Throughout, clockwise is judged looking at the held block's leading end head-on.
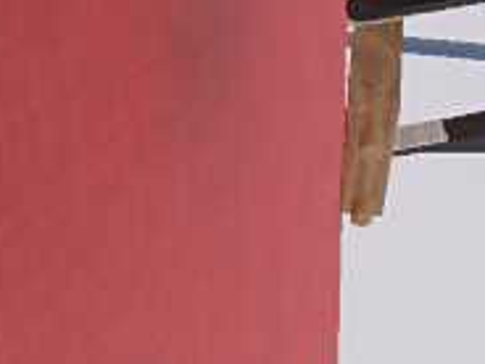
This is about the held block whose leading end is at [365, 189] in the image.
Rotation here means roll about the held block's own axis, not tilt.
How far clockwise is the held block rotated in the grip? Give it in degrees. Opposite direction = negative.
9
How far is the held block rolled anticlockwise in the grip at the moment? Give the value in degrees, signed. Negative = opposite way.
-9
